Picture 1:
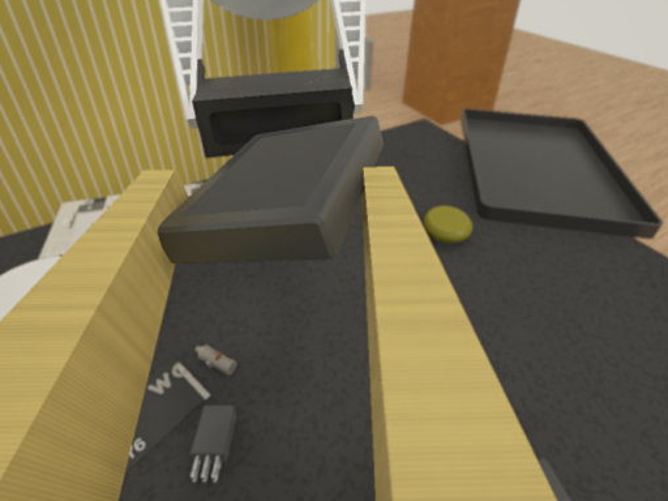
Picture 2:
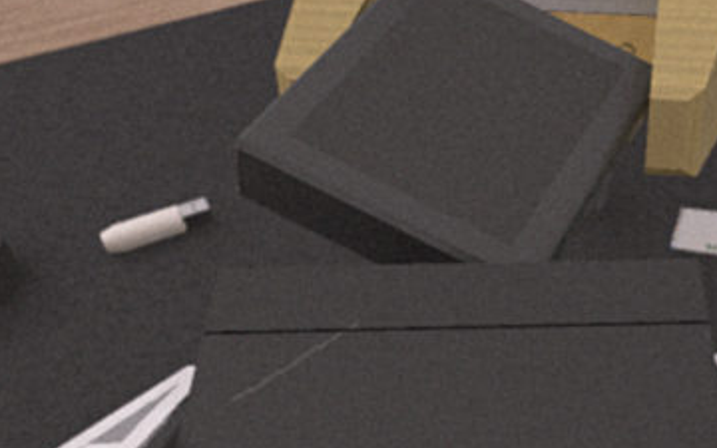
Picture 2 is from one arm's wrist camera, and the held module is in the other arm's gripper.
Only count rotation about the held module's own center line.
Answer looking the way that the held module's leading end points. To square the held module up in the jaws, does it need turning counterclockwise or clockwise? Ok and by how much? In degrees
clockwise, 16°
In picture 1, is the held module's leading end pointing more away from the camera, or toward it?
away
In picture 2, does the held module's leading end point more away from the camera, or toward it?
toward
